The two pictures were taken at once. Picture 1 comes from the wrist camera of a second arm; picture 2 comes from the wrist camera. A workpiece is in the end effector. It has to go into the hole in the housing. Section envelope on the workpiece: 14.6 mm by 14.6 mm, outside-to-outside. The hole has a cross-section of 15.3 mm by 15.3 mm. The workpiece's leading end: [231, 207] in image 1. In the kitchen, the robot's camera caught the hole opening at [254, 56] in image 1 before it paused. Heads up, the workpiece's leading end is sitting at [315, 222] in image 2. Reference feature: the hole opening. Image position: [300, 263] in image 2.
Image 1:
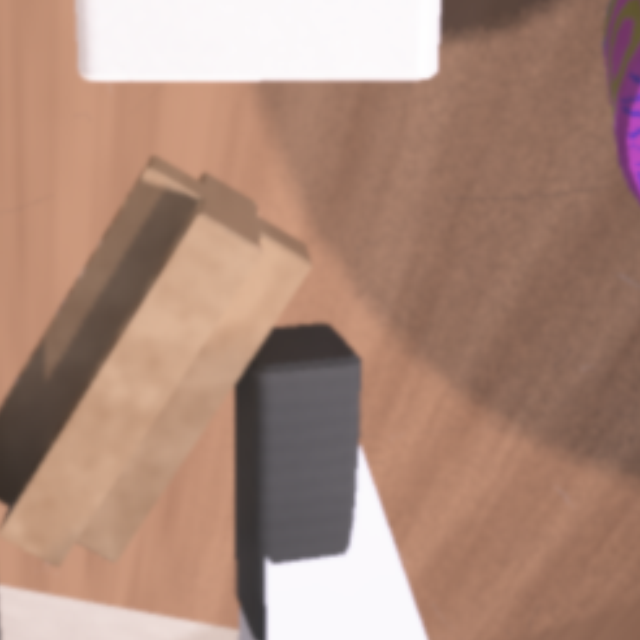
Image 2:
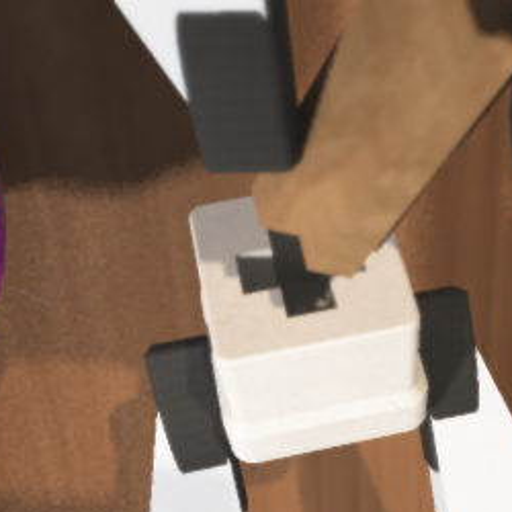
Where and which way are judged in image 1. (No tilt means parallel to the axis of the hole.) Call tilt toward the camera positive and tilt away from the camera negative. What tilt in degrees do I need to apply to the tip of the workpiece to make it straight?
+2°
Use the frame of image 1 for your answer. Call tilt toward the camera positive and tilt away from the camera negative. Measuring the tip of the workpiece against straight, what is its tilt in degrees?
-2°
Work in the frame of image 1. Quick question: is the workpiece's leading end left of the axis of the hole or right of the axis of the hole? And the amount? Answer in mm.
Left, 1.8 mm
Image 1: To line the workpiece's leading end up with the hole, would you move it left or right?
Right
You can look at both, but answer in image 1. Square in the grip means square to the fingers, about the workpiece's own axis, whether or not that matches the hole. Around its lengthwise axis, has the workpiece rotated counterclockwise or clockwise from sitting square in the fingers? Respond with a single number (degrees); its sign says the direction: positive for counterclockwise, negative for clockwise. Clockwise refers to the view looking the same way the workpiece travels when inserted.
+15
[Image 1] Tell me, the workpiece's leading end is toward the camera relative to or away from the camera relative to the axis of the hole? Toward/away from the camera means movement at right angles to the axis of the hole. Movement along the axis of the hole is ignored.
Toward
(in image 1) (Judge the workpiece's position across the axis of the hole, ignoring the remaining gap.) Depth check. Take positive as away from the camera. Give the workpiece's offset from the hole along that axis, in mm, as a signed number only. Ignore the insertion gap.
-4.2
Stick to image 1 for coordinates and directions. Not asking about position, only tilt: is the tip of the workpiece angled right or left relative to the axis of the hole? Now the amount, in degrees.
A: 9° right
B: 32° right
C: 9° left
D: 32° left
B
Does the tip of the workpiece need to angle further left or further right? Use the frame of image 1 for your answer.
Further left
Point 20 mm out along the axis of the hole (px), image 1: [254, 296]
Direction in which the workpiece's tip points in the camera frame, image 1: [0.52, -0.82, -0.22]
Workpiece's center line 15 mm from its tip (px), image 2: [385, 119]
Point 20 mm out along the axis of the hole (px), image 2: [282, 135]
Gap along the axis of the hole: 11.2 mm
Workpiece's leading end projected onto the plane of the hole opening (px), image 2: [322, 286]
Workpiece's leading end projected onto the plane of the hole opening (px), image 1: [230, 63]
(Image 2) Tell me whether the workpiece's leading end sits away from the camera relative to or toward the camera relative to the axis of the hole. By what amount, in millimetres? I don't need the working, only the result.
Toward, 4.0 mm
